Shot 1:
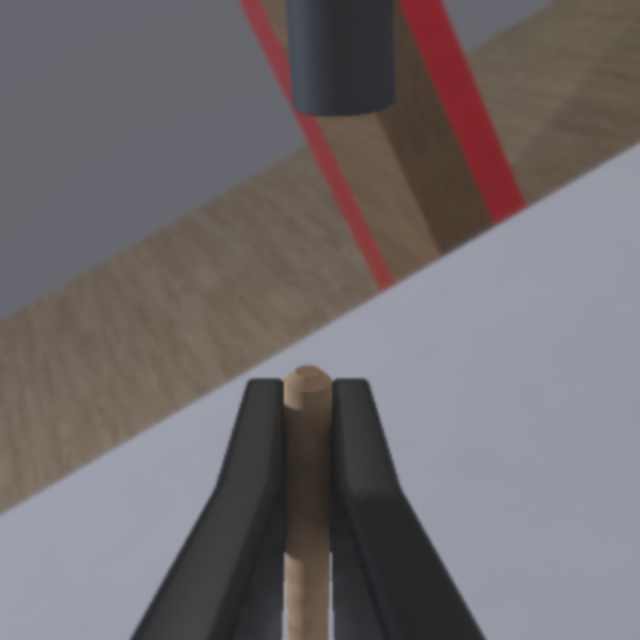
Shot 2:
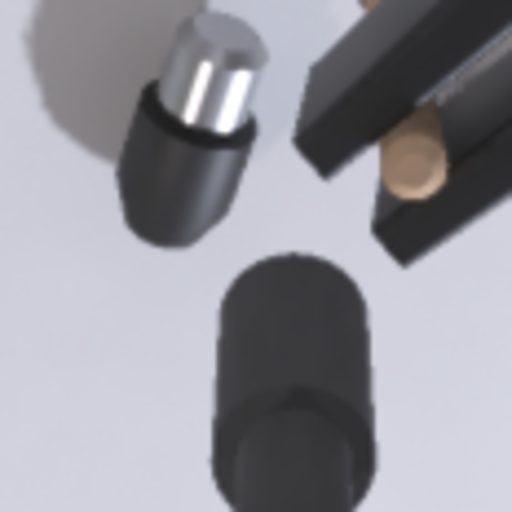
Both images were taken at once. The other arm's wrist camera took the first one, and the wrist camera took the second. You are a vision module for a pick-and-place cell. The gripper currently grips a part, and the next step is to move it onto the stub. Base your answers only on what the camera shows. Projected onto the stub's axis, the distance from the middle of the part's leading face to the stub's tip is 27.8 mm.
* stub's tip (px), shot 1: (308, 370)
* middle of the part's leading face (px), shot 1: (344, 105)
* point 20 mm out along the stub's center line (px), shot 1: (308, 204)
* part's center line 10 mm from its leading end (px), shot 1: (340, 9)
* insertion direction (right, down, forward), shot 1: [0.00, 0.84, 0.54]
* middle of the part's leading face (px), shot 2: (293, 321)
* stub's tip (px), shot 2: (414, 171)
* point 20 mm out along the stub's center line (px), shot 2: (424, 244)
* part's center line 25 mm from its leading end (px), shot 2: (293, 470)
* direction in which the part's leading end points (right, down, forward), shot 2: [0.02, -0.54, 0.84]
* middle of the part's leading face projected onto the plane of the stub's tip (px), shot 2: (293, 213)
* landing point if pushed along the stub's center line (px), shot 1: (340, 332)

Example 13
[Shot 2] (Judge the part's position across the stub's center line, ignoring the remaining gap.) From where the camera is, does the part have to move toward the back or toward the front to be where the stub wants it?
front

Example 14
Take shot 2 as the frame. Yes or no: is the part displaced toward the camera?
No

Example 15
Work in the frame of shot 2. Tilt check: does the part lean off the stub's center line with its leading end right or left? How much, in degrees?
right, 0.4°

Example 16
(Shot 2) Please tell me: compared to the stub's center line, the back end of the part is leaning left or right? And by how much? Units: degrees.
left, 0.4°

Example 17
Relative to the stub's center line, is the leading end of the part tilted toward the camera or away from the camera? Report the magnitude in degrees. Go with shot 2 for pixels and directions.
toward, 4.5°

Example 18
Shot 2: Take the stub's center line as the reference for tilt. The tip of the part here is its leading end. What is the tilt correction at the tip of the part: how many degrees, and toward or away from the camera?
4.5° away from the camera

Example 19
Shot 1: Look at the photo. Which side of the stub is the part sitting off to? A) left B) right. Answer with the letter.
B

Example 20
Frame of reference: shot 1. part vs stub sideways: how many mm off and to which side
3.9 mm, right

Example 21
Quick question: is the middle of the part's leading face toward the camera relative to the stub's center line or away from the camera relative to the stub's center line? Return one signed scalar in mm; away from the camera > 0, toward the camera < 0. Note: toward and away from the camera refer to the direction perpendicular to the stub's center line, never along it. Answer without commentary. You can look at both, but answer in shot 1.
10.2

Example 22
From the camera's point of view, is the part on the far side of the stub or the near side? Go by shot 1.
The far side
